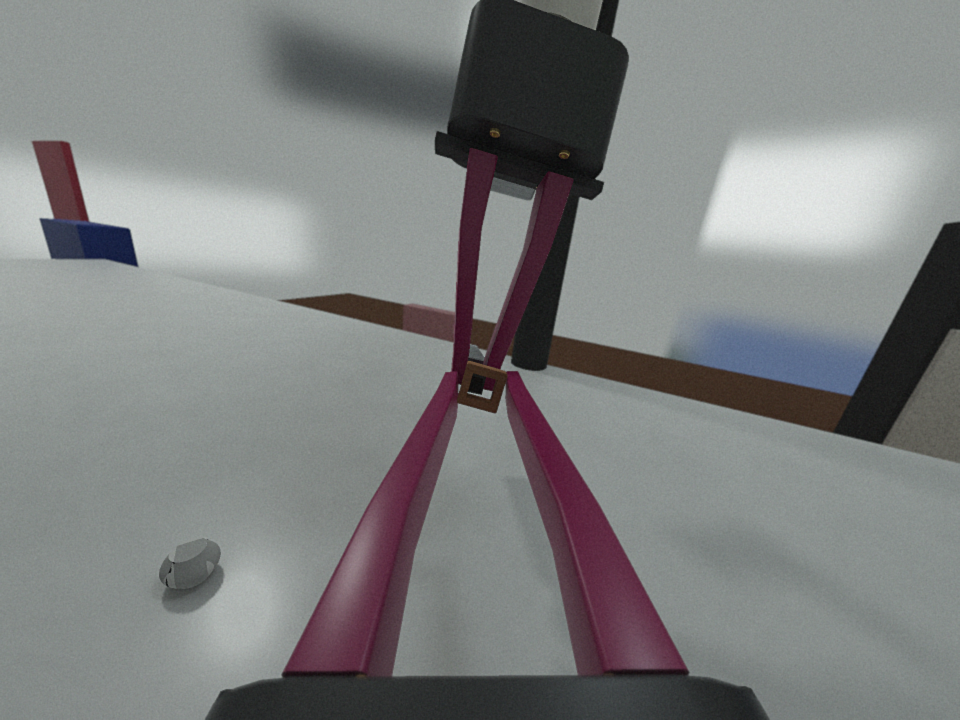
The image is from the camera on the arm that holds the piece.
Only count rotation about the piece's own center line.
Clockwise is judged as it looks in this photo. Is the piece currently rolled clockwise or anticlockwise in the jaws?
clockwise

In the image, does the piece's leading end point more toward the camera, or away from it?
away

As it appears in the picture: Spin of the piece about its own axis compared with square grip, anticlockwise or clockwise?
clockwise
